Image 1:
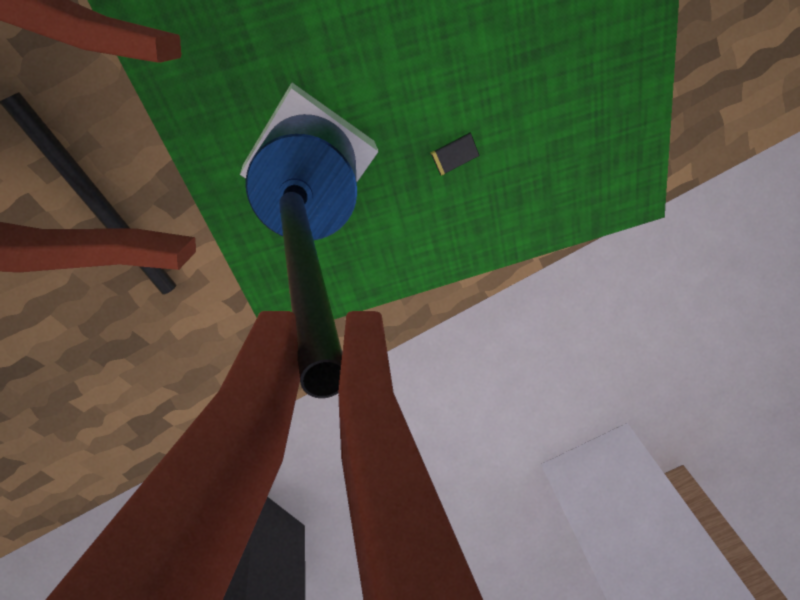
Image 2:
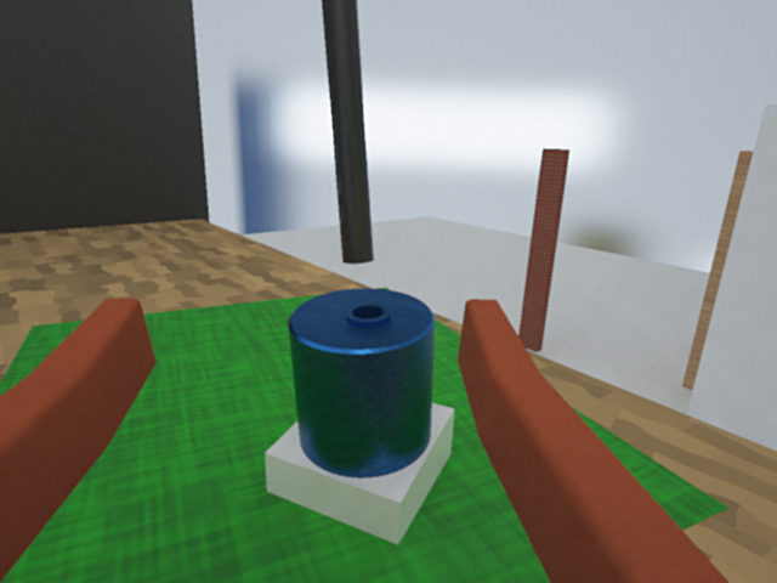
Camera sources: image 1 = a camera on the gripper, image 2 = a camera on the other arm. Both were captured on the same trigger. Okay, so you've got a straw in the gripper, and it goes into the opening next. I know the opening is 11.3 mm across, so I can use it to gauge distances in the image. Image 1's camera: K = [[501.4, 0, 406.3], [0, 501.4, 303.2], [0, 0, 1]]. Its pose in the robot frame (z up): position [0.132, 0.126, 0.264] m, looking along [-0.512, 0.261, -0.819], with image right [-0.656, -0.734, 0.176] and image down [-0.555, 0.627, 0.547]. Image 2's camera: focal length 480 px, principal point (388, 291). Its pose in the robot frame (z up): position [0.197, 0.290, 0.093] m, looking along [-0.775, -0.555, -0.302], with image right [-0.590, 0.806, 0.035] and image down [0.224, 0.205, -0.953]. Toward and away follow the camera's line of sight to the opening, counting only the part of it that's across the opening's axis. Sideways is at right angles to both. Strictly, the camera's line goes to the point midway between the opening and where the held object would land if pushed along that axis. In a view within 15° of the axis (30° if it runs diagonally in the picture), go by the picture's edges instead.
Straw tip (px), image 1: (291, 204)
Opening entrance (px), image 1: (295, 196)
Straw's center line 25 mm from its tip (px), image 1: (295, 223)
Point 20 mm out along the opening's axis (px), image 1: (291, 211)
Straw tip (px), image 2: (358, 260)
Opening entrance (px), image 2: (368, 311)
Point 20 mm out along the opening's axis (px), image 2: (366, 257)
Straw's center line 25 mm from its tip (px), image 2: (352, 183)
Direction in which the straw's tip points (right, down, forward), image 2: [0.06, 0.97, 0.24]
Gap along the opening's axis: 18.7 mm
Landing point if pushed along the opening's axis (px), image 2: (360, 312)
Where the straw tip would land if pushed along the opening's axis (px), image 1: (295, 190)
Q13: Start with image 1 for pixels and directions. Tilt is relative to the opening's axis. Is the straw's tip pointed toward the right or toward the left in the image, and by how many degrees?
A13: Toward the left, 8°
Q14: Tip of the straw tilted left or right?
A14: Left
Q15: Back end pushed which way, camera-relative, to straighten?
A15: Away from the camera.
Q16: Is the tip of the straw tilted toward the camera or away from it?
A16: away
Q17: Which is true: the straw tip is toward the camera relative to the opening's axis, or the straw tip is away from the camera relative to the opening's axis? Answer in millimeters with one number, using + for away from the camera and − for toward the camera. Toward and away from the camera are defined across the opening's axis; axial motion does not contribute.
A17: -2.8
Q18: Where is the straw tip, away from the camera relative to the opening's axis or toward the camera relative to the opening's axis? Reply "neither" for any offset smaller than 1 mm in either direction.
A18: Toward
